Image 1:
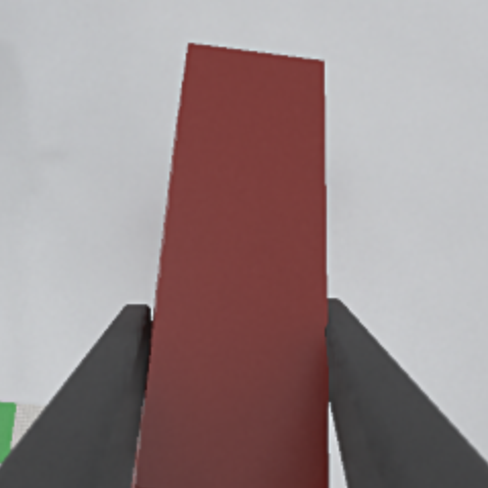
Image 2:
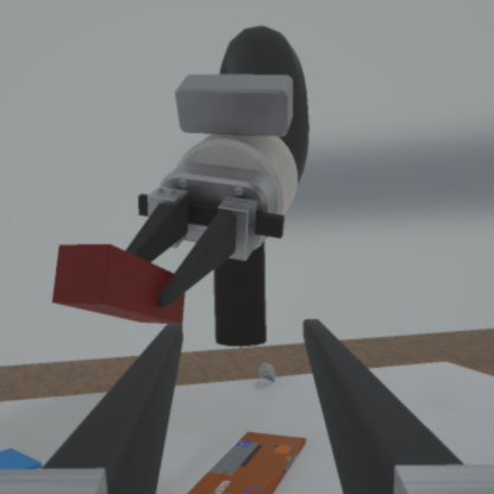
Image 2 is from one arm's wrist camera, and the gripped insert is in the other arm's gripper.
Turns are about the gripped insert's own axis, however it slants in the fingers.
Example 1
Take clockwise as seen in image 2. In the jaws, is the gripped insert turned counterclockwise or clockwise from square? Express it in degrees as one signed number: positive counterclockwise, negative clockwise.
9.3

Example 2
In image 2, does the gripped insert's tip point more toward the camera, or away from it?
Toward

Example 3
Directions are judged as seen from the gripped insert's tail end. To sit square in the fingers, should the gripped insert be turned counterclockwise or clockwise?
Counterclockwise
